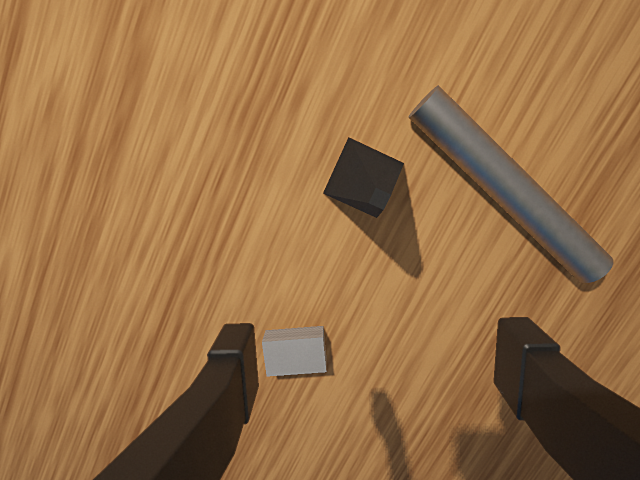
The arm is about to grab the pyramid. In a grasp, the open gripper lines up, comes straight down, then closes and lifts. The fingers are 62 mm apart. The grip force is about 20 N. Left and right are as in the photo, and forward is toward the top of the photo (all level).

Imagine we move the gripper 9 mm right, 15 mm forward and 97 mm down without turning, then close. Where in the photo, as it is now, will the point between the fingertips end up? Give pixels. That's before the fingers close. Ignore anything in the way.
(372, 222)

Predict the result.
It slips out as the fingers close.
